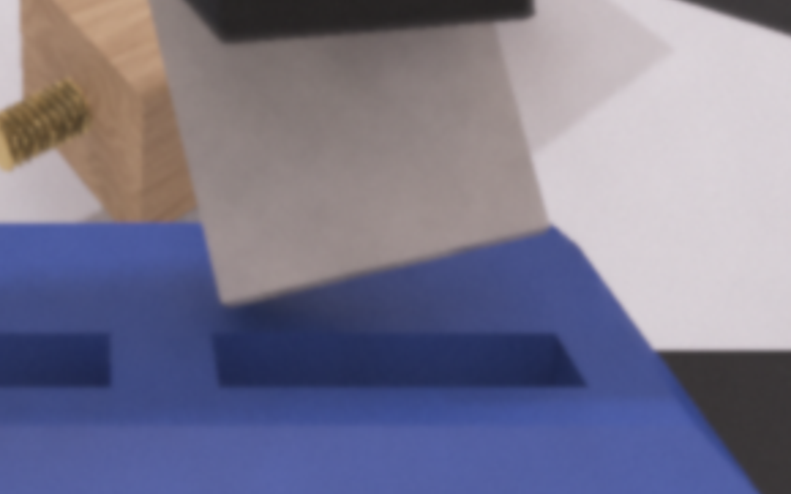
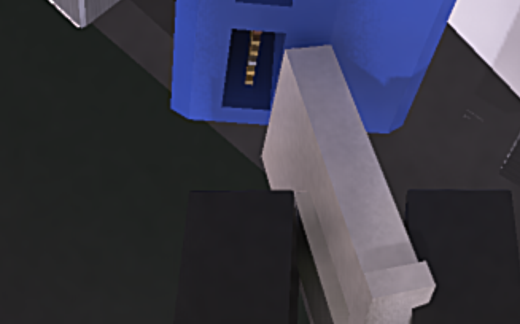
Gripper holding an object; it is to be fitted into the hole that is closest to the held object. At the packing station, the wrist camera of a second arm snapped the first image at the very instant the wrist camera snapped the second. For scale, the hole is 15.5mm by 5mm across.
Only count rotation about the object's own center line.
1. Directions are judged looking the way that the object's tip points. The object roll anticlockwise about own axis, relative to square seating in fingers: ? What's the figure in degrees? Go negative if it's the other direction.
-12
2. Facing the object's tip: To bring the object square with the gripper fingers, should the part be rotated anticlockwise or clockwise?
clockwise
